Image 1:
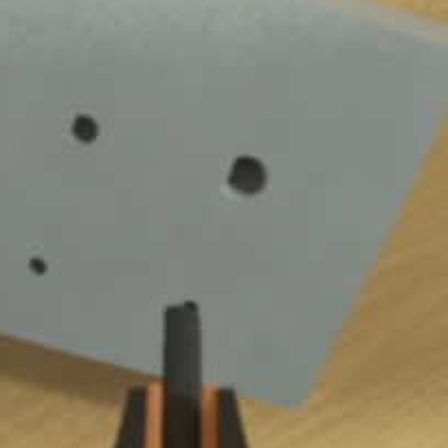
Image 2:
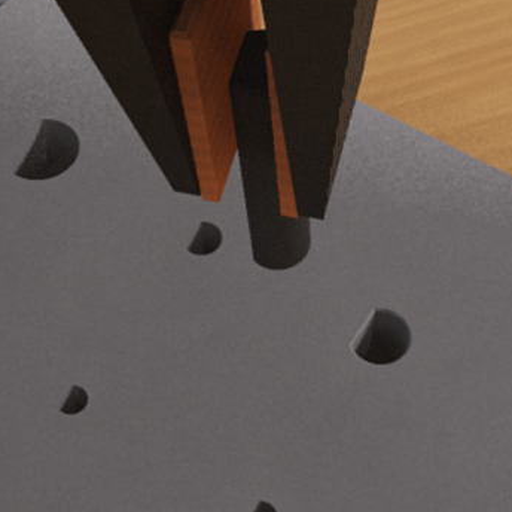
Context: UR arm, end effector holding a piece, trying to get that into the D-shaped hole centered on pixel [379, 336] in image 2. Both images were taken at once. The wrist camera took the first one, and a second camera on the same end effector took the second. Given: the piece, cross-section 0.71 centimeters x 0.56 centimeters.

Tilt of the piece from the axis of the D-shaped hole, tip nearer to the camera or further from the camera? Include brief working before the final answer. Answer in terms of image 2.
If it were straight, the piece would be seen about 32° from end-on
It's seen about 29° from end-on
Its tail end leans 32 - 29 = 3° nearer to the camera, so its tip points further from the camera
Answer: Further
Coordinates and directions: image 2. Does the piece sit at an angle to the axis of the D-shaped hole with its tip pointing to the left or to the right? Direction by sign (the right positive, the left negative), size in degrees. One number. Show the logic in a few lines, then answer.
Tip at (278, 242)
30 mm back along its center line: (261, 76)
If it were straight, that would be at (275, 63)
The difference has a component of 12.4 px to the left
At about 11.46 px/mm, that's 12.4 / 11.46 = 1.1 mm
Its tail end leans asin(1.1 / 30) = 2° that way, so its tip points to the right
Answer: 2
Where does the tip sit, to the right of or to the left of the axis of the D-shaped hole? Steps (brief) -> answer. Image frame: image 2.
Tip at (278, 242), D-shaped hole at (379, 336)
Gap along the axis ≈ 31.9 mm
Pushed straight in, it lands at (280, 368)
Its miss has a component of 96.5 px to the left
Scale that way ≈ 7.45 px/mm
Offset = 96.5 / 7.45 = 13.0 mm
Answer: Left
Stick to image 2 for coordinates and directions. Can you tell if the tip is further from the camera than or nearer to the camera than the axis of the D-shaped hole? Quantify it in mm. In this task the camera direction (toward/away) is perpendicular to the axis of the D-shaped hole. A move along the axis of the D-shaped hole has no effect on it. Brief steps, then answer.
Image 2: tip at (278, 242), D-shaped hole at (379, 336)
Image 1: tip at (177, 321), D-shaped hole at (243, 177)
Let g be the gap along the axis, d the offset away from image 2's camera, and s the offset to the right in image 2
s ≈ -12.9 mm
In image 2 it looks 8.4 mm out along the axis: 0.46 g + 0.89 d + 0.08 s = 8.4
In image 1 it looks 20.2 mm out along the axis: 0.47 g - 0.88 d = 20.2
Solving: g = 31.9 mm, d = -5.9 mm
Answer: 5.9 mm nearer
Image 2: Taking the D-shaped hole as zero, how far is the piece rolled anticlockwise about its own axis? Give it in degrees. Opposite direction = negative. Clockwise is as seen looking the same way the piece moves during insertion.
19
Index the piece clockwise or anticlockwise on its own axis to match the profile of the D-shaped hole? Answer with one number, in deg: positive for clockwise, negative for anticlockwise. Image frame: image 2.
19
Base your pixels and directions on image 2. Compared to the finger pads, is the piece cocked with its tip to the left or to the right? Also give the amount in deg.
0°
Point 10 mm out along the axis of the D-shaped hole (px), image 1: (247, 205)
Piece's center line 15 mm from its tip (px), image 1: (176, 387)
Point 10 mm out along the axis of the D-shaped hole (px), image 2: (384, 300)
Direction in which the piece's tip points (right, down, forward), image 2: [0.00, 0.52, 0.85]
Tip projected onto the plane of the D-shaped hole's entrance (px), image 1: (174, 217)
